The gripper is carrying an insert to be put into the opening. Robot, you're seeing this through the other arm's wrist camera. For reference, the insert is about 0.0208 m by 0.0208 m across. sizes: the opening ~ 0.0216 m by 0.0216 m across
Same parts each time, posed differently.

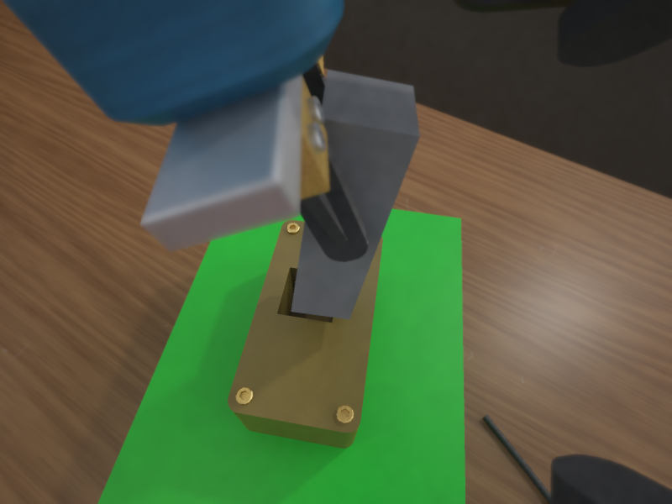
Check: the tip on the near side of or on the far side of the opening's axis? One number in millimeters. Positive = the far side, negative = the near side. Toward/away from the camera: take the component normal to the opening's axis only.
-5.4
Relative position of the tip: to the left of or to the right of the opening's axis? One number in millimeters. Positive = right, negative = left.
4.9
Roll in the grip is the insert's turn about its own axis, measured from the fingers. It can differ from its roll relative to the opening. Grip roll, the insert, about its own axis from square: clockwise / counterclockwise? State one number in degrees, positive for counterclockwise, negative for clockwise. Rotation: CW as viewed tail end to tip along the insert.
-6
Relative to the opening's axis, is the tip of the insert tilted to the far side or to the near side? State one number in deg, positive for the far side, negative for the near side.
-4
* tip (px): [322, 291]

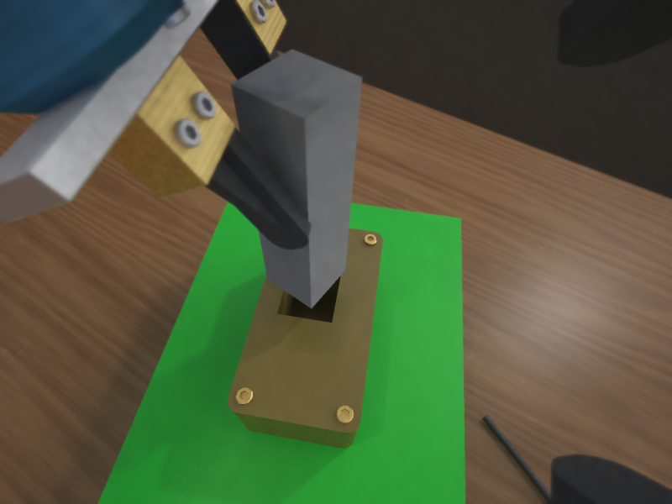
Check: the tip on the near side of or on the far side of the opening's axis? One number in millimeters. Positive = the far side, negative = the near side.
1.6
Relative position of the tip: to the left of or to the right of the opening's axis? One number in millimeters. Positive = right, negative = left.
-0.7
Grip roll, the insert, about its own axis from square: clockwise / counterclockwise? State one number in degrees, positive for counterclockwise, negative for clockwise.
-27
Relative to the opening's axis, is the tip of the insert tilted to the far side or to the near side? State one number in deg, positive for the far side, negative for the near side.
-3
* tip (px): [306, 274]

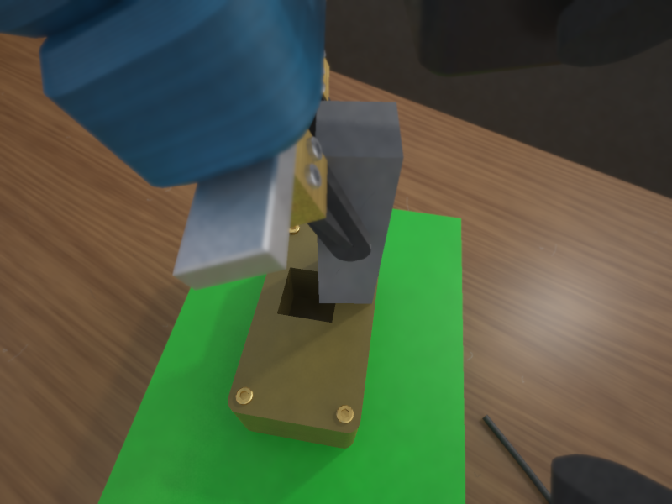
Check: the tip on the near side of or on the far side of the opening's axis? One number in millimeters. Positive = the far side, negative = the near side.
6.3
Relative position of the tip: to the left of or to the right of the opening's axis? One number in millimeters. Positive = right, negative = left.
14.2
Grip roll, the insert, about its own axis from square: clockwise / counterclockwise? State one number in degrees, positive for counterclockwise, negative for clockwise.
0
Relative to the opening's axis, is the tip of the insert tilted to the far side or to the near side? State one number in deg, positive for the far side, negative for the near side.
1
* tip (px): [345, 280]

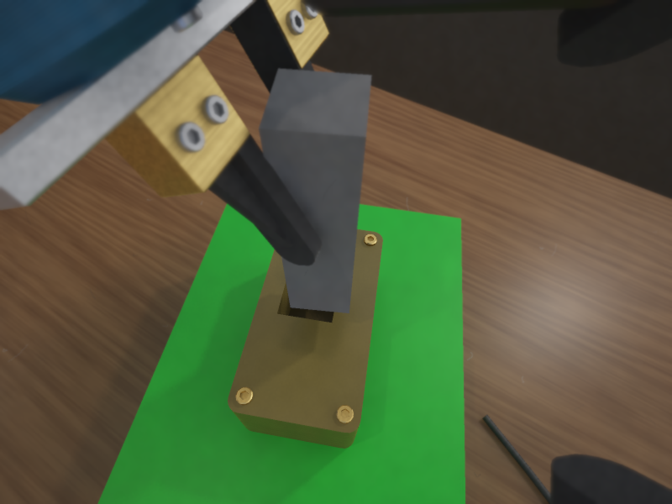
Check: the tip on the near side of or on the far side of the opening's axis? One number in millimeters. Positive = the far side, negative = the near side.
-4.0
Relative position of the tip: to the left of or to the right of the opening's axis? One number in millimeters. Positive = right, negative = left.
5.2
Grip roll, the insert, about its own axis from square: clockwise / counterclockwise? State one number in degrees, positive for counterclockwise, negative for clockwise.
15
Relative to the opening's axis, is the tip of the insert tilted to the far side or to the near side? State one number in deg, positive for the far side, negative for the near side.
0
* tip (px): [323, 284]

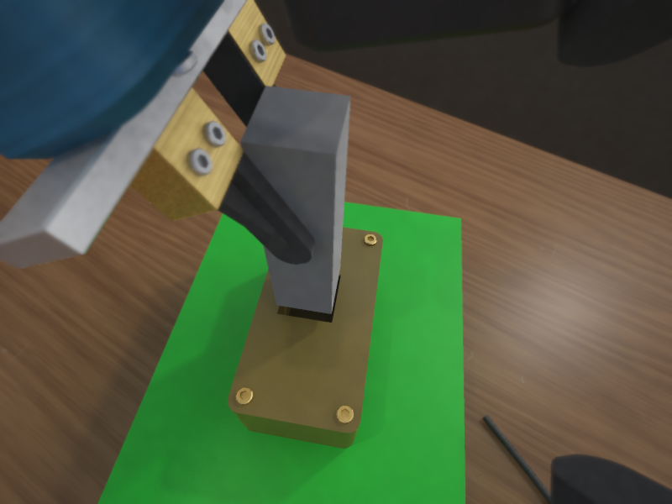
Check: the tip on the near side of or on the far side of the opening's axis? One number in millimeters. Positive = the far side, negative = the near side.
0.0
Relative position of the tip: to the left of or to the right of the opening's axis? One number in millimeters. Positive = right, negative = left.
0.0
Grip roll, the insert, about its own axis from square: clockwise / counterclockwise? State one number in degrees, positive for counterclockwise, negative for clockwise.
0
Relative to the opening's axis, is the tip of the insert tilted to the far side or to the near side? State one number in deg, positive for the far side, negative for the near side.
0
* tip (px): [309, 285]

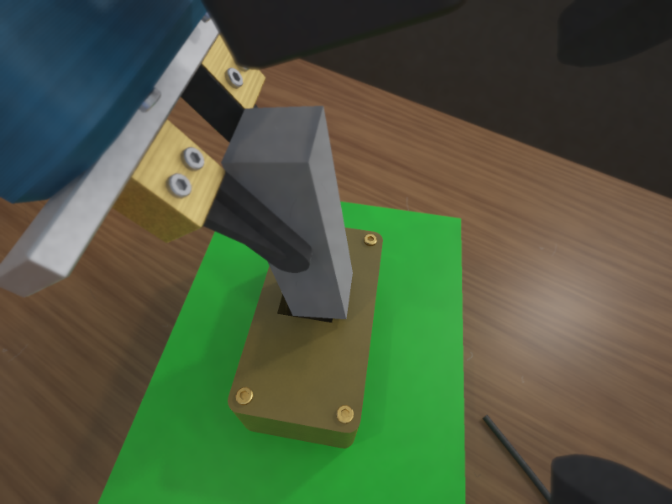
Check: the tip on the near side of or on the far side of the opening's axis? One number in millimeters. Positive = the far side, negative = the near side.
-1.3
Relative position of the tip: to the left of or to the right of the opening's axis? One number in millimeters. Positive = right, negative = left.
5.4
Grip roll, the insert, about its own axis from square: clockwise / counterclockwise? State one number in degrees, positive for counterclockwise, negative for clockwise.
0
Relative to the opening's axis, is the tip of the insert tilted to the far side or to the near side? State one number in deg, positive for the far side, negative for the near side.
-2
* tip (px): [323, 293]

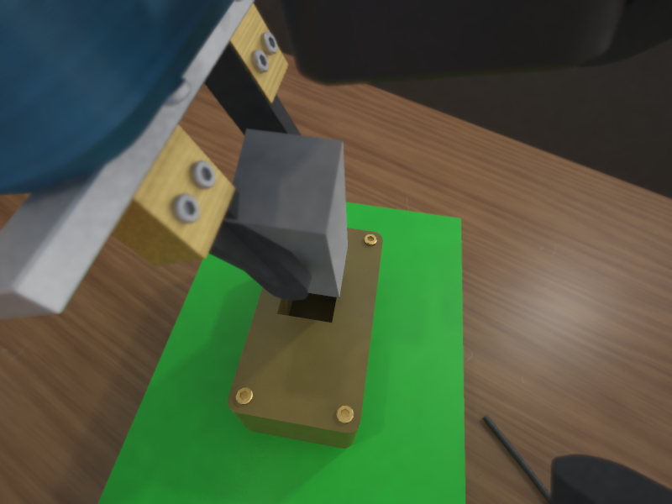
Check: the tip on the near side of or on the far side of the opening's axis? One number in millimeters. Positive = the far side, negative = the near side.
6.4
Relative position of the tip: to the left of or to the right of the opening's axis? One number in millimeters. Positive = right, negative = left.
3.4
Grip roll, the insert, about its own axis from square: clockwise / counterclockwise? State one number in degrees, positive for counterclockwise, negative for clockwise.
0
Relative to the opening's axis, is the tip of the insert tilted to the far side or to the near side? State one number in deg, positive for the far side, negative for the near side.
18
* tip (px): [317, 267]

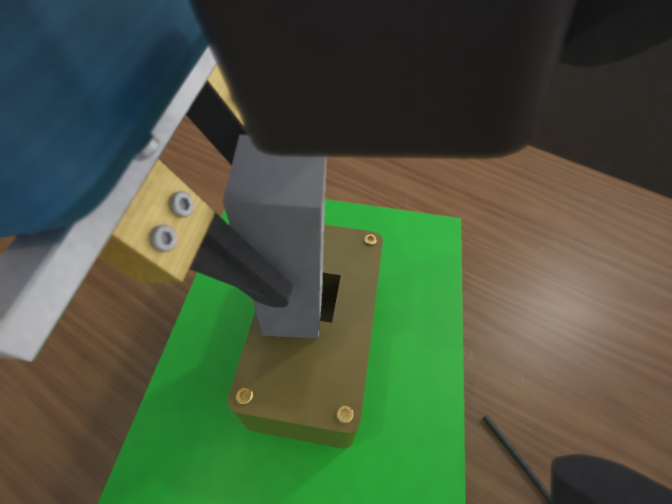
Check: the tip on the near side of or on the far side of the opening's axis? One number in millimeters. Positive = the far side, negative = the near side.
-7.2
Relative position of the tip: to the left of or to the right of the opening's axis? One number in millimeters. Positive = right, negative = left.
-7.1
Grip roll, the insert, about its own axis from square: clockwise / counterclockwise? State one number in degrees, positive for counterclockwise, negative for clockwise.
10
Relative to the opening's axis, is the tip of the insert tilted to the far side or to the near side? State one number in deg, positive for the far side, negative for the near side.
2
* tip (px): [293, 311]
